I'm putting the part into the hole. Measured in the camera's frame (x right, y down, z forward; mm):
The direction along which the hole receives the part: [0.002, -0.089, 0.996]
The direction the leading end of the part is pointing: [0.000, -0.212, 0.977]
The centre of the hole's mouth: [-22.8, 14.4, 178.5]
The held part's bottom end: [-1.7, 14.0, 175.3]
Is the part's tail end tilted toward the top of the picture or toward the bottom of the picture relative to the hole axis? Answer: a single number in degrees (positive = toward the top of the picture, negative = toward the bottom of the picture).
-7

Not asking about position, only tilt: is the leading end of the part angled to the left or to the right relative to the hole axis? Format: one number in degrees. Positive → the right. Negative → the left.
0

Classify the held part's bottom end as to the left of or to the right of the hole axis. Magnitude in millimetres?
right, 21.1 mm

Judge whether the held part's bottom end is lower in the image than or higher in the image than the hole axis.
higher
